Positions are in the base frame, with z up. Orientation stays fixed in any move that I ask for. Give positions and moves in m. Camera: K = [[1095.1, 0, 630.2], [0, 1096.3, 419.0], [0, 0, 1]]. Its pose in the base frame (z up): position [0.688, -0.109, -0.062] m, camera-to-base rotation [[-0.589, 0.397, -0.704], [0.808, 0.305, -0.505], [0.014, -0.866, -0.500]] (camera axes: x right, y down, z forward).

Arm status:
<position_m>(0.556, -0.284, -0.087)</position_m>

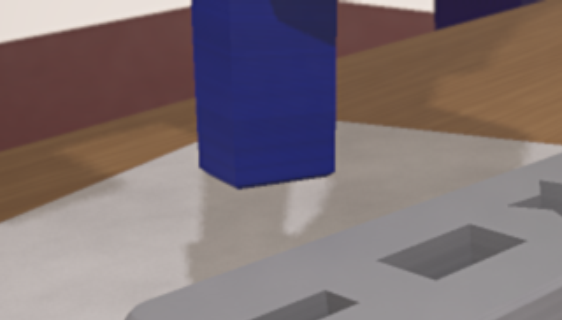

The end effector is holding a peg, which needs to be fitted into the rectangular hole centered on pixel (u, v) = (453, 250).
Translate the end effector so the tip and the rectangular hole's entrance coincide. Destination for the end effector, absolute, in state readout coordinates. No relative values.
(0.544, -0.246, -0.097)
